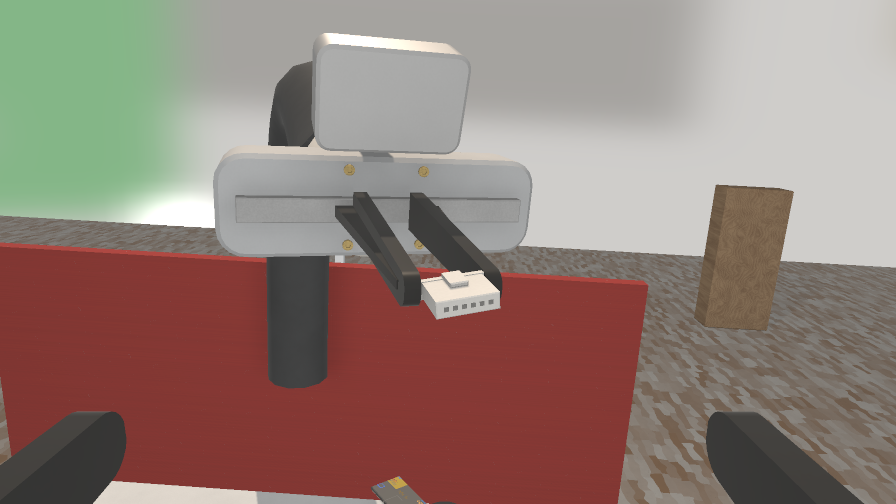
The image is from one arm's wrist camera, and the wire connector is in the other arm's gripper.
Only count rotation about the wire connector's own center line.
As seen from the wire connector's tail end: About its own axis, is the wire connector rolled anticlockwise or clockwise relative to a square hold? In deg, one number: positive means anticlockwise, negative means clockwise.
-7
